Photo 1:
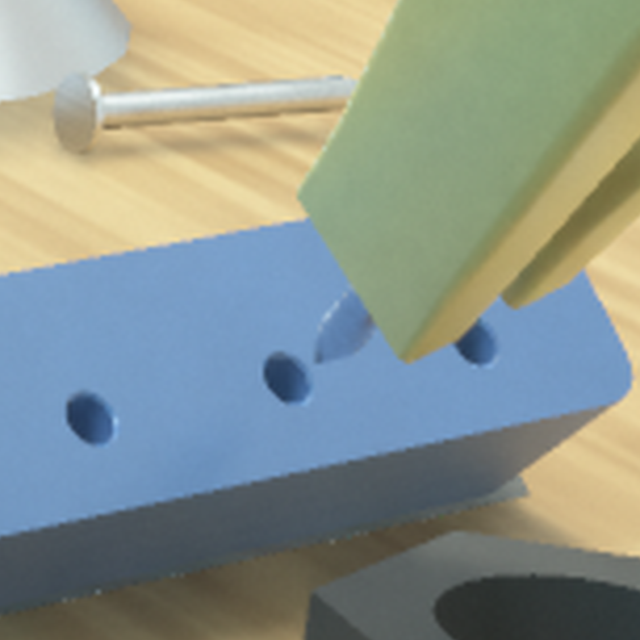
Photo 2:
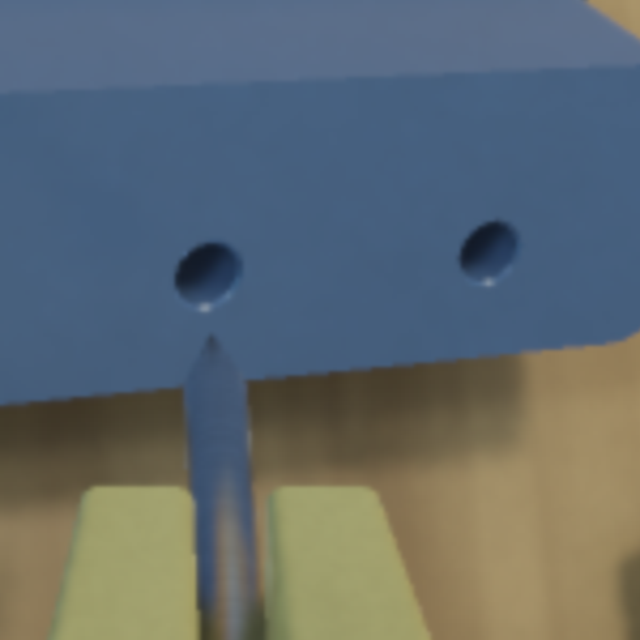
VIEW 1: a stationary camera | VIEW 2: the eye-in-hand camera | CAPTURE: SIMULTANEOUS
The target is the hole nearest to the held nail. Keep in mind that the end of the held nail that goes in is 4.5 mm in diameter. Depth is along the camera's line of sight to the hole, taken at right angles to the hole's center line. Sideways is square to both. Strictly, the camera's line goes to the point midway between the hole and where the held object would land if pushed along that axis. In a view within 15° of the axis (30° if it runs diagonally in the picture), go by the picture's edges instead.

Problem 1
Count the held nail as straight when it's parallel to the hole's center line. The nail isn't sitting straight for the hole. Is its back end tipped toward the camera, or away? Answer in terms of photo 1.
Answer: Toward

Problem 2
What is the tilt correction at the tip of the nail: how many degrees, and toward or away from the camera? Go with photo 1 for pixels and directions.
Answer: 21.4° toward the camera

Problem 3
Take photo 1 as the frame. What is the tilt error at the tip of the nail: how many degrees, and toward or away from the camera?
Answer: 21.4° away from the camera

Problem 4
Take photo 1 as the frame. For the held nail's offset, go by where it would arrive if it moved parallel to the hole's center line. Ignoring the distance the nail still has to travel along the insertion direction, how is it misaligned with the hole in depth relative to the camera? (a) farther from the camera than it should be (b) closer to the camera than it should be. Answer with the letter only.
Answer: b

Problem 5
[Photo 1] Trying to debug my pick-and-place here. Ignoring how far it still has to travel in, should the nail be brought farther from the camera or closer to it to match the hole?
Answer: Farther
